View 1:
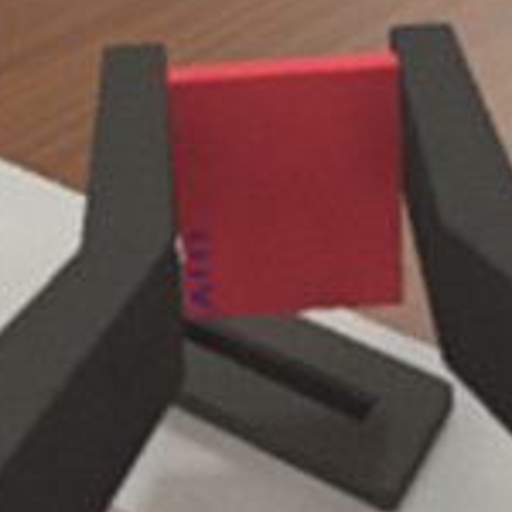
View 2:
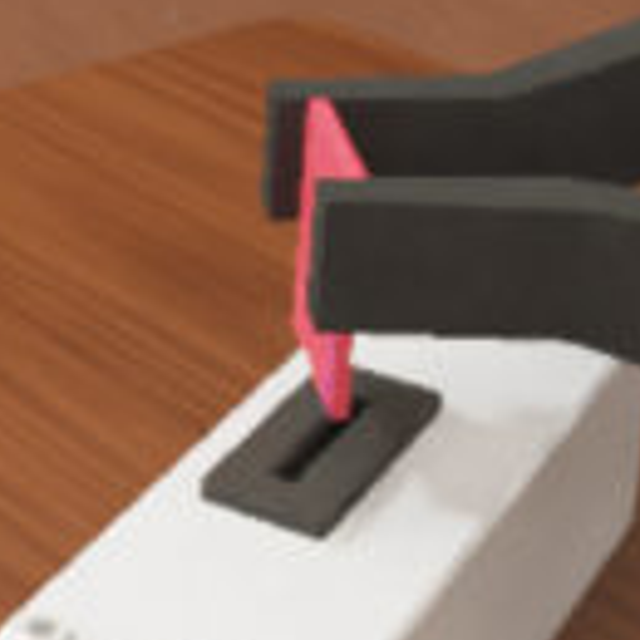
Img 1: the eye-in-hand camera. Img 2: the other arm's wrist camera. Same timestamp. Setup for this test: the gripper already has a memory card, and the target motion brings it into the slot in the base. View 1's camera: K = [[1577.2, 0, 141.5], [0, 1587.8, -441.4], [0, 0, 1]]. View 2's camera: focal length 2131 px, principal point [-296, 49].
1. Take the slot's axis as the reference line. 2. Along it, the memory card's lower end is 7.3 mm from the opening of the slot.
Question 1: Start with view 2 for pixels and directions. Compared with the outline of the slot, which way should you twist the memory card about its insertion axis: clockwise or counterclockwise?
Twist it clockwise.
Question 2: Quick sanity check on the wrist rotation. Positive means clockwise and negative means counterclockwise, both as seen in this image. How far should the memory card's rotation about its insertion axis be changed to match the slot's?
34.6°
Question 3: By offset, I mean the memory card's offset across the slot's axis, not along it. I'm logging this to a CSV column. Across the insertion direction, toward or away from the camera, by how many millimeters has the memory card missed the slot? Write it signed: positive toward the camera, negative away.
-3.1
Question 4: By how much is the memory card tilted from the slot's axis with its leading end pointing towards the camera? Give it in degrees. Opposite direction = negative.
0.0
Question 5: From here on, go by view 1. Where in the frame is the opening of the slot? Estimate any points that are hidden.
[268, 363]
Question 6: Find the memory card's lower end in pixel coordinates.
[295, 306]
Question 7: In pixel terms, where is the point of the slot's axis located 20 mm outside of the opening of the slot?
[259, 220]
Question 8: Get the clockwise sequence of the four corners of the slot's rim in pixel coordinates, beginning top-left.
[182, 311], [373, 400], [362, 419], [170, 328]
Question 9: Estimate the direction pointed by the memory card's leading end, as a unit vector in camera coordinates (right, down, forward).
[0.08, 0.94, 0.34]
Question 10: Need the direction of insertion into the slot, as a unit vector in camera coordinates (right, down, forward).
[0.08, 0.94, 0.34]
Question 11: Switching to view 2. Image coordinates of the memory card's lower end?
[319, 369]
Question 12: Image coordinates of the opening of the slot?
[325, 433]
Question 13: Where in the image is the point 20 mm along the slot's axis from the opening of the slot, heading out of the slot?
[336, 291]
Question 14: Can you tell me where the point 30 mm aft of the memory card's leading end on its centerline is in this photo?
[336, 152]
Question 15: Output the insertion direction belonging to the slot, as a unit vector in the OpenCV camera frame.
[0.03, 0.93, 0.35]
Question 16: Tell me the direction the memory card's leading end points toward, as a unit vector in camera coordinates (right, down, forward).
[0.03, 0.93, 0.35]
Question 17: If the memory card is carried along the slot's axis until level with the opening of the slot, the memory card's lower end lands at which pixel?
[315, 419]
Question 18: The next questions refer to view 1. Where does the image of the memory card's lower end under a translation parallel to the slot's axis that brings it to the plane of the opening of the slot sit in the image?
[297, 357]
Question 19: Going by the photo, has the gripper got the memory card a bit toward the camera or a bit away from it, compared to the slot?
A bit away from the camera, 0.7 mm.
